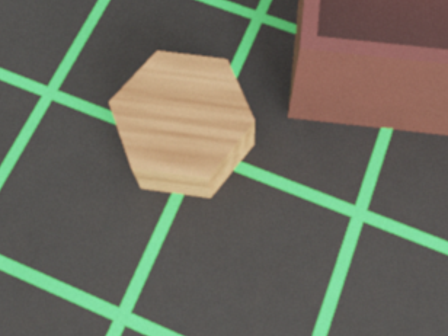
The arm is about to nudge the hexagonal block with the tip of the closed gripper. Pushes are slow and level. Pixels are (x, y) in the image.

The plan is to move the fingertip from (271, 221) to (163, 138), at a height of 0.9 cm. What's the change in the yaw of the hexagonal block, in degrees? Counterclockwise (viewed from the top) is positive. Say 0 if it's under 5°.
-22
